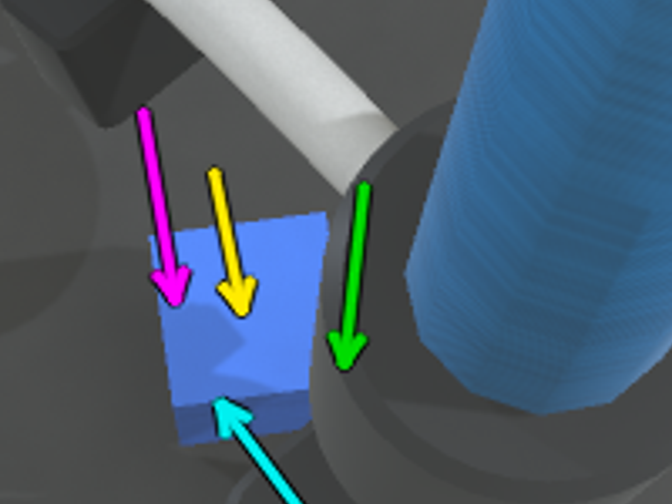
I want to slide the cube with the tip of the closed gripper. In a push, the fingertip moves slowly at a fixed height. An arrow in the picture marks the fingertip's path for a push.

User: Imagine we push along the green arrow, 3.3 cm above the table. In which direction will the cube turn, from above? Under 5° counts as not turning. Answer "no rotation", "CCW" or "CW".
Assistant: CW
